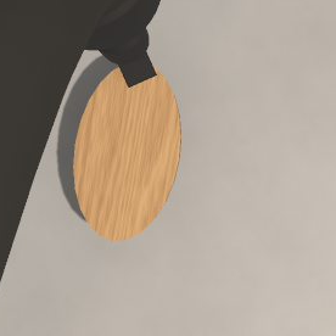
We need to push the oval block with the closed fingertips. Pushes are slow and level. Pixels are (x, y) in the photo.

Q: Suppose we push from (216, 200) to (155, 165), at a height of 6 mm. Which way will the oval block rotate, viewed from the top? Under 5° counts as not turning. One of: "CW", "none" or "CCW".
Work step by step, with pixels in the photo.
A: In the photo, it goes mostly left.
The center of mass is at (128, 151).
The push's line passes through the center of mass.
Pushing left, through the center of mass, slides it with almost no turn.
Answer: none
